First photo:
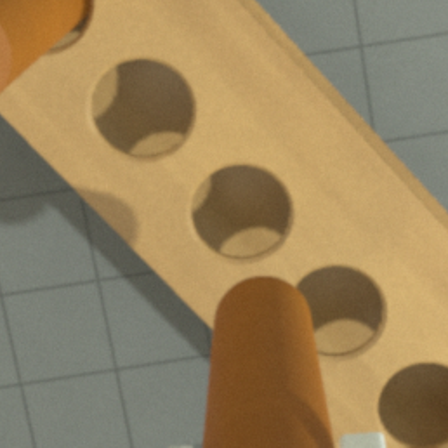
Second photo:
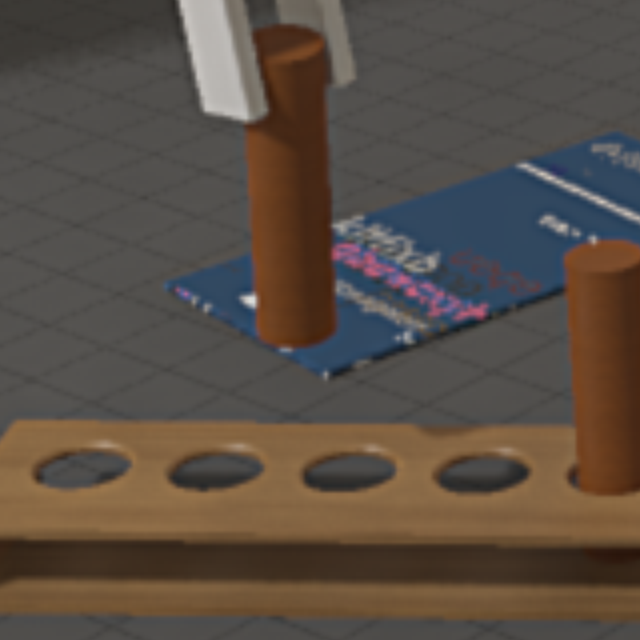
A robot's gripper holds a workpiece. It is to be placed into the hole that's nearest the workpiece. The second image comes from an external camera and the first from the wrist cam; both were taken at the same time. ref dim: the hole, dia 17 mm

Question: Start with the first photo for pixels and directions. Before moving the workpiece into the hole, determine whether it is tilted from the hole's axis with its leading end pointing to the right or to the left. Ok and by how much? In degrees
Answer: 2° left

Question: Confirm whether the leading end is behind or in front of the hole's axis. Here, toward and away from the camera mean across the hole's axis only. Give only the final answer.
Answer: behind

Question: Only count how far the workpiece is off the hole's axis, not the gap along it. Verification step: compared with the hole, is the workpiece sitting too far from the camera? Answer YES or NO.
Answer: YES

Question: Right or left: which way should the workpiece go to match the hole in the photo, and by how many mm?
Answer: Left, 5.0 mm

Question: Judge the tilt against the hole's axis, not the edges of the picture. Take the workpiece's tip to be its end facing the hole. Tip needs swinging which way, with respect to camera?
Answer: Toward the camera.
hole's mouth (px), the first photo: (240,213)
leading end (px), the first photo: (262,323)
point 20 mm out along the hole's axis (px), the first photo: (234,261)
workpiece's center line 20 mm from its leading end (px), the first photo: (265,377)
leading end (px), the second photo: (297,327)
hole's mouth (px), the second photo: (350,468)
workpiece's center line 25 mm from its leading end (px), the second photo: (291,208)
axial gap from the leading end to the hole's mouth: 28.0 mm
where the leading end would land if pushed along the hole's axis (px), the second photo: (310,466)
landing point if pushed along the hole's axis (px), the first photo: (266,248)

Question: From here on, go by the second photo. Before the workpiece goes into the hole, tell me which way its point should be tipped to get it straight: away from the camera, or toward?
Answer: Toward

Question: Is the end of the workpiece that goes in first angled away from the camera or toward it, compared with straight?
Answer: away
